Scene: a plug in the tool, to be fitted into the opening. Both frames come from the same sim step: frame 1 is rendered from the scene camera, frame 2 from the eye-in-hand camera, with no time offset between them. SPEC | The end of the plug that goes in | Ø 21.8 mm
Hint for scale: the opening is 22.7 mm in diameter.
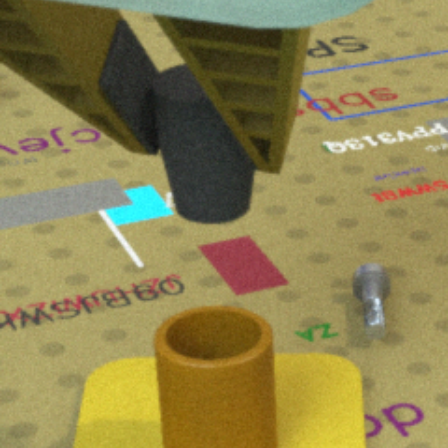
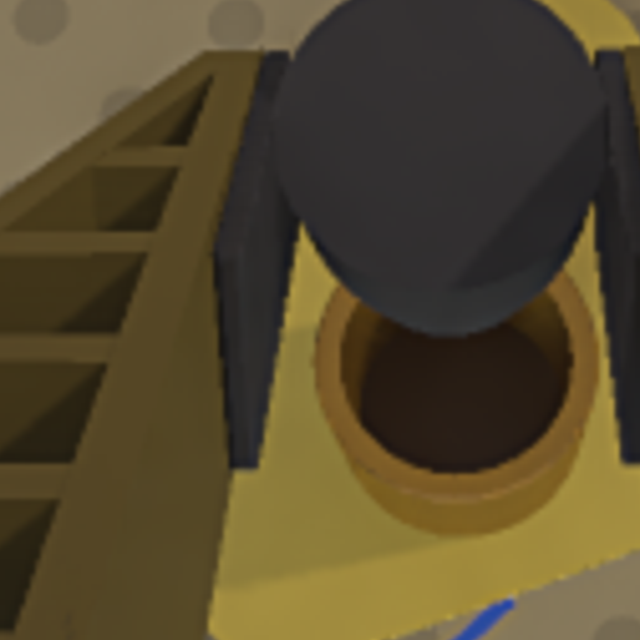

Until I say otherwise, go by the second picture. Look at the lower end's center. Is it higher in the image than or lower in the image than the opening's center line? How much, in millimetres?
5 mm higher
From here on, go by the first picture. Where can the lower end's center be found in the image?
(213, 207)
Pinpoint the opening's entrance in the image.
(213, 334)
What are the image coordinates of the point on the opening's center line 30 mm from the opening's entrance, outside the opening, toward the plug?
(206, 223)
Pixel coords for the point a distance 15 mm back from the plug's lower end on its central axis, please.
(209, 148)
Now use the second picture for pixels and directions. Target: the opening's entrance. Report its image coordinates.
(456, 359)
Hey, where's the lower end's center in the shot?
(449, 236)
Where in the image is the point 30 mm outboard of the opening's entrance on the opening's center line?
(450, 294)
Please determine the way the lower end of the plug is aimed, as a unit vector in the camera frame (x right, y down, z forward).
[-0.01, 0.28, 0.96]
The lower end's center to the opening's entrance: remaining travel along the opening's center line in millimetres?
32 mm
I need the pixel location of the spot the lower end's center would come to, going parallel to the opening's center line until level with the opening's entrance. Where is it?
(455, 314)
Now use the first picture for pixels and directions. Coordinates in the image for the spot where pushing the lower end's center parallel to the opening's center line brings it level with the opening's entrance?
(220, 325)
